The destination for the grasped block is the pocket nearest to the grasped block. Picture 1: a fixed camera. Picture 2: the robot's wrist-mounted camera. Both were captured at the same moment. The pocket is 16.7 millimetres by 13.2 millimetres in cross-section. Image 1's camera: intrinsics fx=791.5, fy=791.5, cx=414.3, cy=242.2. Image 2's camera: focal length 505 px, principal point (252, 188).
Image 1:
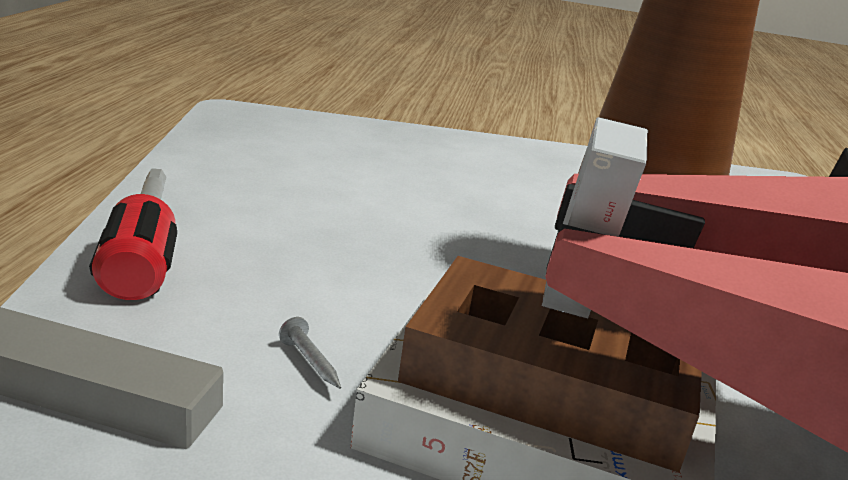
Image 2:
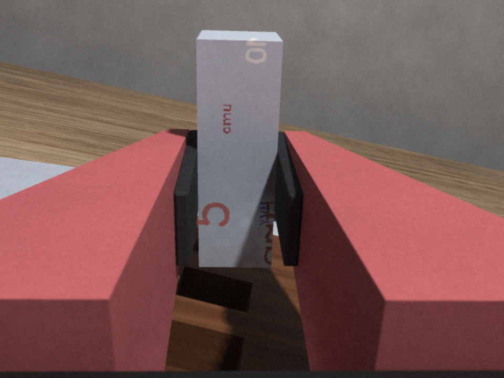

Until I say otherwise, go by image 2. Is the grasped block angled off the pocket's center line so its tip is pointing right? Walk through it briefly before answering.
Tip at (234, 254)
30 mm back along its center line: (237, 126)
If it were straight, that would be at (266, 127)
The difference has a component of 28.5 px left
At about 4.87 px/mm, that's 28.5 / 4.87 = 5.9 mm
Its rear end leans asin(5.9 / 30) = 11° that way, so its tip points right
So: yes
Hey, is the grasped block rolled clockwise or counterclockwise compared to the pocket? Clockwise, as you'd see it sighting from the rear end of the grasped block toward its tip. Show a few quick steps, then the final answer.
Across its tip, its midline runs from (202, 254) to (267, 254)
Matched to the pocket, that would run from (202, 252) to (267, 256)
So it's rolled about 7° counterclockwise
So: counterclockwise
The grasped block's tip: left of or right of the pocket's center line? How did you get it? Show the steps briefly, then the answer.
Tip at (234, 254), pocket at (214, 288)
Gap along the axis ≈ 8.0 mm
Pushed straight in, it lands at (227, 285)
Its miss has a component of 11.5 px right
Scale that way ≈ 4.37 px/mm
Offset = 11.5 / 4.37 = 2.6 mm
So: right
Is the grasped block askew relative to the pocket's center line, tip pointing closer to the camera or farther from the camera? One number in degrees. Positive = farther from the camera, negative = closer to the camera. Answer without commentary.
5
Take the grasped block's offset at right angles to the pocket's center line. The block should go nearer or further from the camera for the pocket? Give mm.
Nearer, 2.7 mm.
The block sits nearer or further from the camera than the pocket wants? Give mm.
Further, 2.7 mm.
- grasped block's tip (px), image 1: (567, 294)
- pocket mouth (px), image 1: (569, 327)
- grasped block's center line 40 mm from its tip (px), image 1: (610, 167)
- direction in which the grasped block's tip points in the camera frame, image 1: [-0.13, 0.77, 0.62]
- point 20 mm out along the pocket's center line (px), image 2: (234, 207)
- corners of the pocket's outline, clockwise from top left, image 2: (184, 266), (252, 283), (248, 312), (172, 294)
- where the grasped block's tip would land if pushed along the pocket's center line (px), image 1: (560, 320)
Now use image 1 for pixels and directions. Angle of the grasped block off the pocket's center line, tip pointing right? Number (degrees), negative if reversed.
-4
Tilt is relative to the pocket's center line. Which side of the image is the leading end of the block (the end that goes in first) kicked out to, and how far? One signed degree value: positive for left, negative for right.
4°
